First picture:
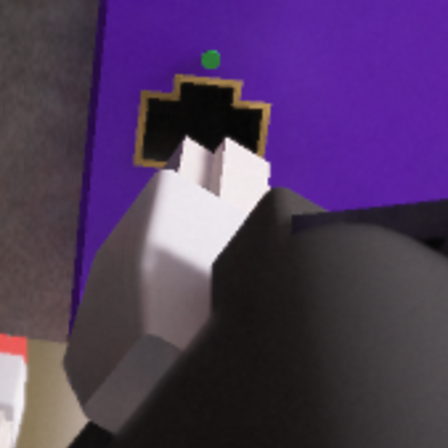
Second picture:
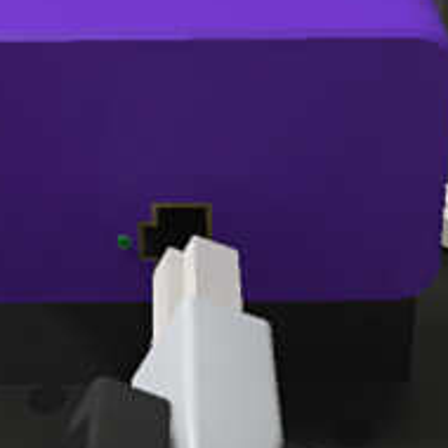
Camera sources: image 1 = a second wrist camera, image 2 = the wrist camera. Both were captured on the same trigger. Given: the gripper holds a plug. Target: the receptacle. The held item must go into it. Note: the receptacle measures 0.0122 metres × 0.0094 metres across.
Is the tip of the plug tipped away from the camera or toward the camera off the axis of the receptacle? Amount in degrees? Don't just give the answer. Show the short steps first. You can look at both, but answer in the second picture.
Tip at x=197, y=271
20 mm back along its center line: x=200, y=382
If it were straight, that would be at x=194, y=376
The difference has a component of 5.9 px away from the camera
At about 6.1 px/mm, that's 5.9 / 6.1 = 1.0 mm
Its rear end leans asin(1.0 / 20) = 3° that way, so its tip points toward the camera
=> 3° toward
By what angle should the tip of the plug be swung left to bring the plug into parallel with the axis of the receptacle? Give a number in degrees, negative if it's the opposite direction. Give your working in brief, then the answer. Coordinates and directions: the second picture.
Tip at x=197, y=271
20 mm back along its center line: x=200, y=382
If it were straight, that would be at x=194, y=376
The difference has a component of 6.6 px right
At about 8.12 px/mm, that's 6.6 / 8.12 = 0.8 mm
Its rear end leans asin(0.8 / 20) = 2° that way, so its tip points left
=> -2
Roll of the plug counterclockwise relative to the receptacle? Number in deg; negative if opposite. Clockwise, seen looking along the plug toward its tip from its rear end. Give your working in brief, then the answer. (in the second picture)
Across its tip, its midline runs from x=168, y=261 to x=225, y=281
Matched to the receptacle, that would run from x=165, y=272 to x=229, y=270
So it's rolled about 27° clockwise
=> -27
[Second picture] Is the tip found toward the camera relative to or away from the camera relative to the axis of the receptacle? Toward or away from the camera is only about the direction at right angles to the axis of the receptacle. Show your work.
The second picture: tip at x=197, y=271, receptacle at x=182, y=241
The first picture: tip at x=216, y=190, receptacle at x=201, y=134
Let g be the gap along the axis, d the offset away from the second picture's camera, and s the offset to the right in the second picture
s ≈ 2.3 mm
In the second picture it looks 4.0 mm out along the axis: 0.61 g + 0.79 d - 0.01 s = 4.0
In the first picture it looks 1.6 mm across the axis (right is positive): -0.99 d - 0.15 s = 1.6
Solving: g = 9.1 mm, d = -2.0 mm
=> Toward
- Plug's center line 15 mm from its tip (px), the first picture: x=208, y=260
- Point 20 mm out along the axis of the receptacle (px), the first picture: x=200, y=212
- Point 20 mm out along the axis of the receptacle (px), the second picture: x=178, y=336
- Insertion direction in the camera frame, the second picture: [0.01, -0.45, 0.89]
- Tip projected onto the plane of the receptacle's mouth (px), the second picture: x=198, y=231
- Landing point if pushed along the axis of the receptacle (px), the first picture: x=216, y=156
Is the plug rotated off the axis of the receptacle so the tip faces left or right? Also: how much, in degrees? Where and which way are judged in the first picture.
3° right
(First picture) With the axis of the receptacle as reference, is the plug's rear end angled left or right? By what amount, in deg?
3° left
